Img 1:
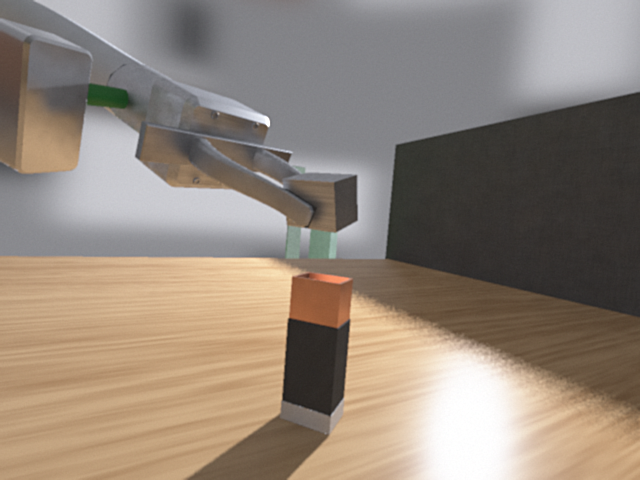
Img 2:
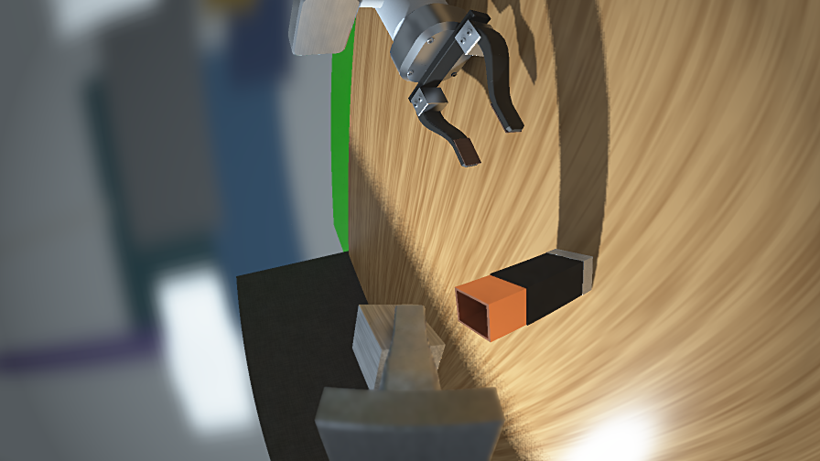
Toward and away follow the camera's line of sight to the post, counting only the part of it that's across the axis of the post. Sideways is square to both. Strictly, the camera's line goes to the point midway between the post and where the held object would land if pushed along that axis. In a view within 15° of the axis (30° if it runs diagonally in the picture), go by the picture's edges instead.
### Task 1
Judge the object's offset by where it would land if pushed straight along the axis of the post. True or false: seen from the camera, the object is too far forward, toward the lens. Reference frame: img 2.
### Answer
True
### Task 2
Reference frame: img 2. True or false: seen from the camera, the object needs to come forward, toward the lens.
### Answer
False
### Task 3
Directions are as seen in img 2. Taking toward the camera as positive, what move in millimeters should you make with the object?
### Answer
-1.8 mm
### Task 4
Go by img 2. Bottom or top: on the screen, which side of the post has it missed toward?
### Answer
bottom
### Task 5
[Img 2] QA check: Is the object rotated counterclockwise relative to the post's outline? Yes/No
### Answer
No
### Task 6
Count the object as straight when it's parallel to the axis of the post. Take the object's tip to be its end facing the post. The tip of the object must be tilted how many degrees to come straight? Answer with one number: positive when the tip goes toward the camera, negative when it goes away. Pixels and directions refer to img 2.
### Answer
+10°
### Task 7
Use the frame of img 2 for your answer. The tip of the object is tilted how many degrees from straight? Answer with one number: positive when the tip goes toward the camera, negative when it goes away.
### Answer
-10°
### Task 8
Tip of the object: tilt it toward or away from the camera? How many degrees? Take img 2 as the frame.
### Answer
Toward, 10°
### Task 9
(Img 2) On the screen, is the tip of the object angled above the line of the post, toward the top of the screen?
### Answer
No
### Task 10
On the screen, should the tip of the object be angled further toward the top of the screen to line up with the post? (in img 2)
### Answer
Yes
